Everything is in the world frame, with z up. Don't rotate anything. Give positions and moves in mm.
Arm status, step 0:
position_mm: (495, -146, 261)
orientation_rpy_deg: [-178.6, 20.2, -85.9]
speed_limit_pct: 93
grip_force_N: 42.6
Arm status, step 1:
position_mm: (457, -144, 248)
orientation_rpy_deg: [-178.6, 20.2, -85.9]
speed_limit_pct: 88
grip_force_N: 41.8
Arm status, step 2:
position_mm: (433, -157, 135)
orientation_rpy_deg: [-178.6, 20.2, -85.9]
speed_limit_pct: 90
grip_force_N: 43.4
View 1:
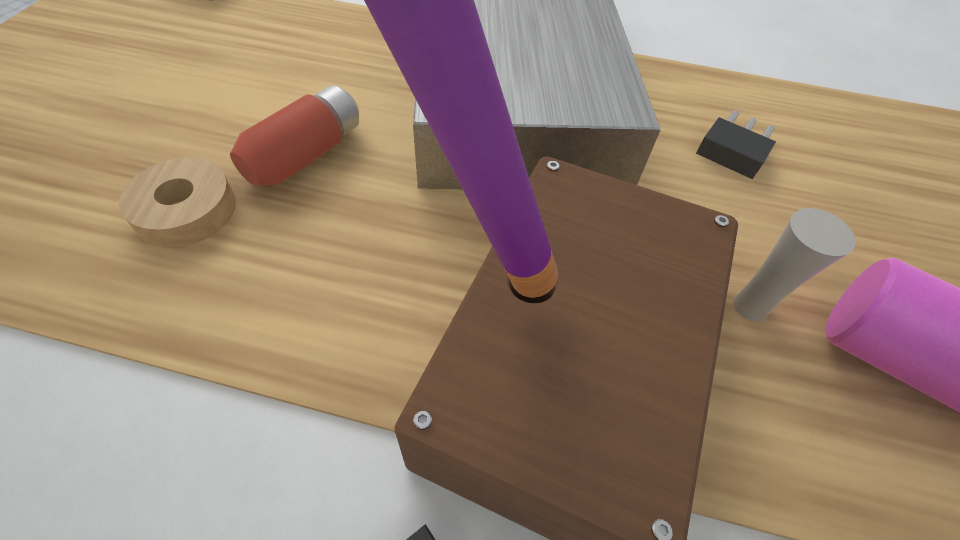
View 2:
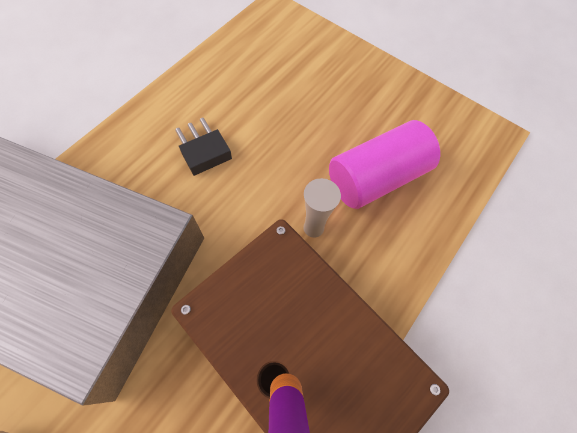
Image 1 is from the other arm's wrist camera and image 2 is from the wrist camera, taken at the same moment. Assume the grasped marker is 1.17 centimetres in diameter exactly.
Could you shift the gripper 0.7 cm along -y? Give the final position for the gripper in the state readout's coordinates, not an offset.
(433, -164, 135)
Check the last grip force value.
43.4 N
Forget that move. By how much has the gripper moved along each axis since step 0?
(-62, -11, -126)
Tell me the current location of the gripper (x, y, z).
(433, -157, 135)
